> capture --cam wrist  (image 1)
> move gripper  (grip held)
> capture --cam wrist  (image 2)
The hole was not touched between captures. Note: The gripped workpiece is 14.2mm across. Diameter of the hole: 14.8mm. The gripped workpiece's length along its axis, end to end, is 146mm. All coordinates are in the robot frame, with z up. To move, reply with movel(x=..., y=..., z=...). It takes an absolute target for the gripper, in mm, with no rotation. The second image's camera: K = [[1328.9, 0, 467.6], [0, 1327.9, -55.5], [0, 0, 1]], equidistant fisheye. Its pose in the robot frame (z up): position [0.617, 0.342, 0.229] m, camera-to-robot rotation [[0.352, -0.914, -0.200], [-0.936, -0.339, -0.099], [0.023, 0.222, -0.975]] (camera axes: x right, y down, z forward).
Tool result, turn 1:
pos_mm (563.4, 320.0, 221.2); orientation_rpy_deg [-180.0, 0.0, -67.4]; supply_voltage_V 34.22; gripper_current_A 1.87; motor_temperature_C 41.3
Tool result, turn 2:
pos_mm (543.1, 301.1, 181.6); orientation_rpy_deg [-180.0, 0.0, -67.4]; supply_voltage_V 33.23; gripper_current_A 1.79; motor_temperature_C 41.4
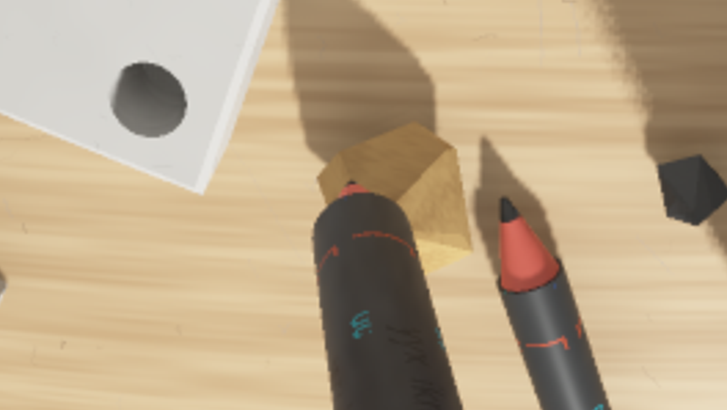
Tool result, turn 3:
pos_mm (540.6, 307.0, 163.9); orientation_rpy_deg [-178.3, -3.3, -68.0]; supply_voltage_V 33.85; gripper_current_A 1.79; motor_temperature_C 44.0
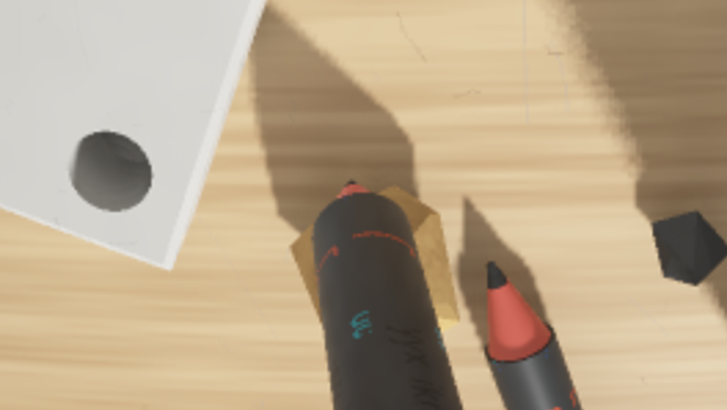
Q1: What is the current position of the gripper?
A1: (540.6, 307.0, 163.9)
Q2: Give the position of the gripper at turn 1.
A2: (563.4, 320.0, 221.2)
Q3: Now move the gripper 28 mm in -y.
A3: movel(x=540.6, y=279.0, z=163.9)
